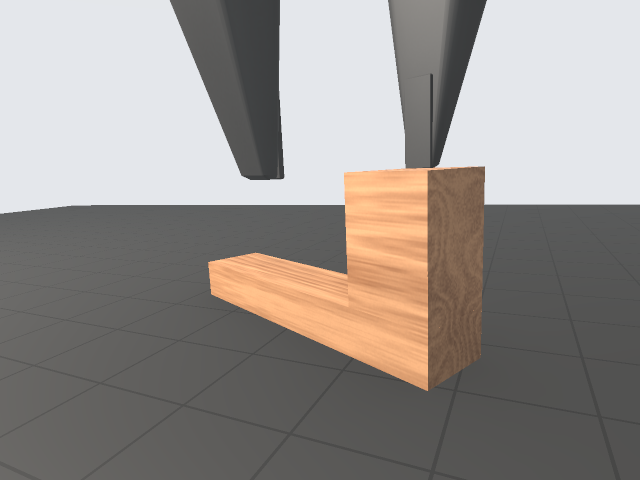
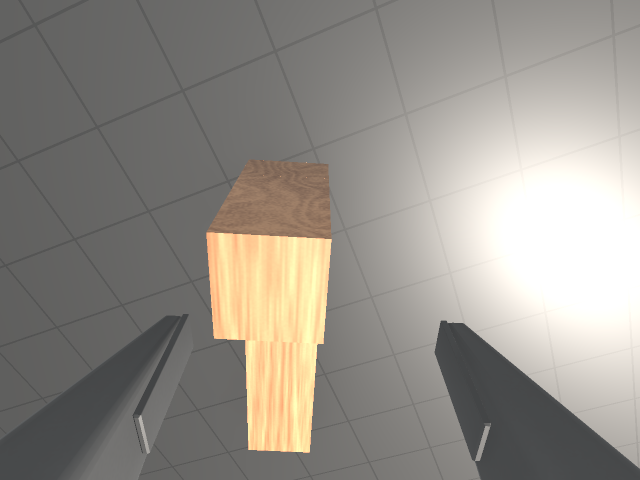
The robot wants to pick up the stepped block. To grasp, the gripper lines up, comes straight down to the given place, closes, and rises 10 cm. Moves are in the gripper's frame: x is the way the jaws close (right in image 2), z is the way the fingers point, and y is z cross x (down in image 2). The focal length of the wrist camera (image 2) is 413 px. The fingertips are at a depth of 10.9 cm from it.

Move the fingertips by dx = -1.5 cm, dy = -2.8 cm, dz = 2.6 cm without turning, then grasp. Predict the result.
It's held firmly, and lifts cleanly.

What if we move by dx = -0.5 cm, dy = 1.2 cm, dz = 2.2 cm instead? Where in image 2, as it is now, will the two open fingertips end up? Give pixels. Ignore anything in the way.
[200, 314] and [399, 319]

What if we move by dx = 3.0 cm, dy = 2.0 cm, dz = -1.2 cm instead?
[302, 422] and [550, 428]
